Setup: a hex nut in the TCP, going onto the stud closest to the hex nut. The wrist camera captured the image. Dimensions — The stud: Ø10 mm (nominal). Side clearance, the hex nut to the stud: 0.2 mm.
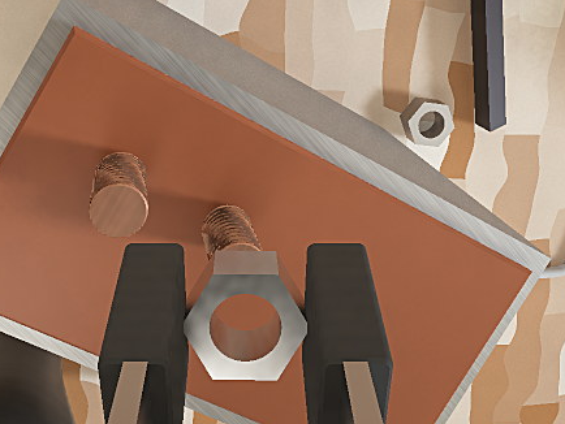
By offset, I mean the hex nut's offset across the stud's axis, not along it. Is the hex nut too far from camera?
No
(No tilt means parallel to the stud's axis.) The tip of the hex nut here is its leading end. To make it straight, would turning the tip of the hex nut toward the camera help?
Yes
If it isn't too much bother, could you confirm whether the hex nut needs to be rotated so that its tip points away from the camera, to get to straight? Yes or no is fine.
No
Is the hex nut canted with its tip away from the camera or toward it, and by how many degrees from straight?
Tip away from the camera, 5.5°
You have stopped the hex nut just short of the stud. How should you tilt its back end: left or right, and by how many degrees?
Right, 8.1°
